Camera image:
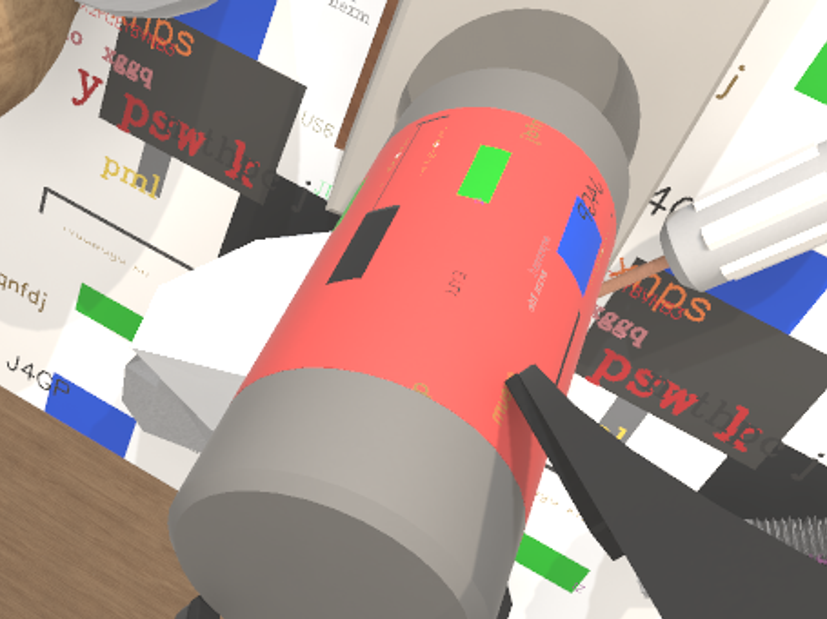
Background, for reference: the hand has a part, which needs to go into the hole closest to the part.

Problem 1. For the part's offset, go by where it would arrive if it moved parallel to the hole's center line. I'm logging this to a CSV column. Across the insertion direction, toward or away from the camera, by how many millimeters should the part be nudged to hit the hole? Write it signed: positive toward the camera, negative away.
4
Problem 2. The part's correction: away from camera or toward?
Toward the camera.
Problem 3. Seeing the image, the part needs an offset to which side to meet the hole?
The right
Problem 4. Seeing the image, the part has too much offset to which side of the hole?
The left
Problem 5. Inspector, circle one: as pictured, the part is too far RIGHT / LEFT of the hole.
Left
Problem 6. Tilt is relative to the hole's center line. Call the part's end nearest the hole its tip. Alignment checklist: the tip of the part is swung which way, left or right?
right
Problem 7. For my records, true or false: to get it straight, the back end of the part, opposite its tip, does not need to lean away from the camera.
True
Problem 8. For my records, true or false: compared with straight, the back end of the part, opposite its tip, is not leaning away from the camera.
False
